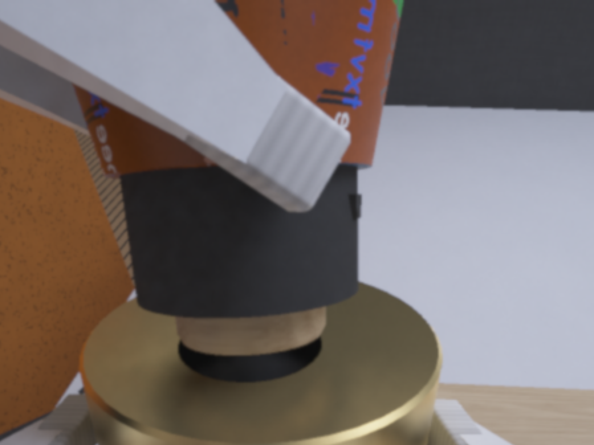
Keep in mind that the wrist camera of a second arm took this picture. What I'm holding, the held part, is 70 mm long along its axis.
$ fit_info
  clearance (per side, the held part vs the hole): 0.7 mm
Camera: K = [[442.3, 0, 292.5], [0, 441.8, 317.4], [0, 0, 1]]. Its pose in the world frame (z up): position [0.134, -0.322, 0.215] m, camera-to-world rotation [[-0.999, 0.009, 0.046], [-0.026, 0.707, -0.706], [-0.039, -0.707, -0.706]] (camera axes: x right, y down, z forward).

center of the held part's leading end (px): (252, 331)
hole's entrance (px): (250, 341)
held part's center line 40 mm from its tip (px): (234, 65)
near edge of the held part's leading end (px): (253, 354)
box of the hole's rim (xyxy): [177, 310, 322, 382]
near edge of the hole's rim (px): (252, 382)
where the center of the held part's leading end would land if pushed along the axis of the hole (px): (253, 353)
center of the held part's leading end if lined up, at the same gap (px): (250, 320)

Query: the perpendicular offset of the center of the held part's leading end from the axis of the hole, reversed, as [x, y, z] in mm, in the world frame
[1.0, -3.9, -1.3]

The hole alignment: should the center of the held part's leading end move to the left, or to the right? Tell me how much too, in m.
left, 0.0004 m

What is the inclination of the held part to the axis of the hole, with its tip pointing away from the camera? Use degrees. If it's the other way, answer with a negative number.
-12

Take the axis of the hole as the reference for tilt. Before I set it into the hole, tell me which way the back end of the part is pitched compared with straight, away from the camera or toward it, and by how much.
Away from the camera by 12°

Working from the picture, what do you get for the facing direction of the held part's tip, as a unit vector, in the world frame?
[-0.02, 0.49, -0.87]

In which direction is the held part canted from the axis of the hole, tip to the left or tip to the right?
right

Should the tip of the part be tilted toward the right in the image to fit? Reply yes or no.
no

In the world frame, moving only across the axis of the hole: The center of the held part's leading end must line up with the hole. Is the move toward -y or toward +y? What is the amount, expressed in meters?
-y, 0.0039 m

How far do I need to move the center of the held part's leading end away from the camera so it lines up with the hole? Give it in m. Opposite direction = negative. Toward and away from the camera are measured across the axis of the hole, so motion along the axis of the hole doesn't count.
+0.0042

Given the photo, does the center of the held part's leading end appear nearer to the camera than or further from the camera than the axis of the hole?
nearer
